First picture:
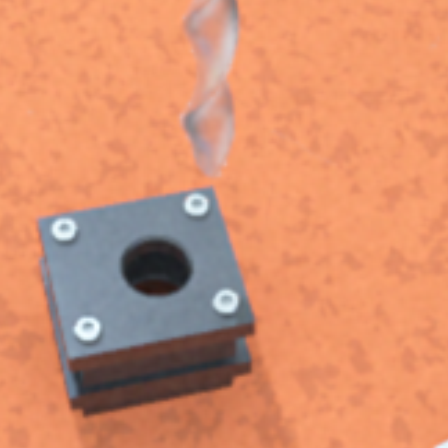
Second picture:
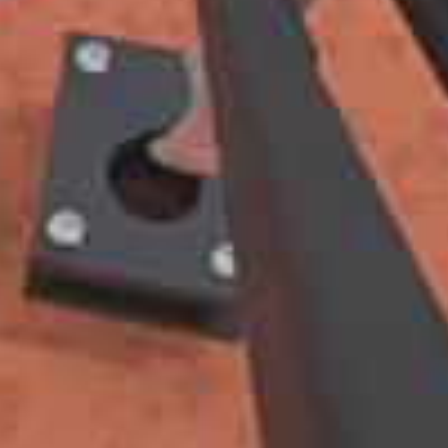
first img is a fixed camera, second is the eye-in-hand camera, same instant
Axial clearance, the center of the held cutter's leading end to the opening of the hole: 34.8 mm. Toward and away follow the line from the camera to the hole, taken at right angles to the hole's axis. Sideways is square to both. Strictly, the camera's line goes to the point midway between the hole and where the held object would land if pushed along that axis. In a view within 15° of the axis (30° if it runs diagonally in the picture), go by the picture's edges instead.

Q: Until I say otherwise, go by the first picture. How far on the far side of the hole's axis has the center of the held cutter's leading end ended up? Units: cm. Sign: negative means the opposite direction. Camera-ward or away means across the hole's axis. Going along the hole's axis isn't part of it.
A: 0.47
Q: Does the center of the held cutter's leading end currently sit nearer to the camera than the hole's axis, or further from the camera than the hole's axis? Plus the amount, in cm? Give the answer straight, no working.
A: 0.47 cm further
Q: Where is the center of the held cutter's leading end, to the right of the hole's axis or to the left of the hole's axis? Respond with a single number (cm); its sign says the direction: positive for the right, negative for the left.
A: 1.00
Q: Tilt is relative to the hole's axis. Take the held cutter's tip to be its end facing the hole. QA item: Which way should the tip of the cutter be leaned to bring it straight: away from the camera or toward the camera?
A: The tip should be leaned 1.8° away from the camera.
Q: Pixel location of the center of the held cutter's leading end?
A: [206, 157]
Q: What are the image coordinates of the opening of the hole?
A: [156, 265]
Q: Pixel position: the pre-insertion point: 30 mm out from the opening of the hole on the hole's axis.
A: [159, 186]
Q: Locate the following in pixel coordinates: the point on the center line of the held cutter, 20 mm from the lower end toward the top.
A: [208, 95]
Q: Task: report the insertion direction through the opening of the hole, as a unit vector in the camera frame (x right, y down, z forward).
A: [-0.01, 0.75, 0.66]
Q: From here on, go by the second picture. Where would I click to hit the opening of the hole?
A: [156, 174]
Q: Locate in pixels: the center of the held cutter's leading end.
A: [190, 154]
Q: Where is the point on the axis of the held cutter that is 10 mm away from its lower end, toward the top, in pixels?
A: [202, 125]
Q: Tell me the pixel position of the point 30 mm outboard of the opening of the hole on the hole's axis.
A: [180, 98]
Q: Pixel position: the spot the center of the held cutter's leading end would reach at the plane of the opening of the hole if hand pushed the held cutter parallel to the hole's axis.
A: [159, 238]
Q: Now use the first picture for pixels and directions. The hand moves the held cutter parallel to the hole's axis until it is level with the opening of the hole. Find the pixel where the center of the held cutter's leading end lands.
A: [201, 250]
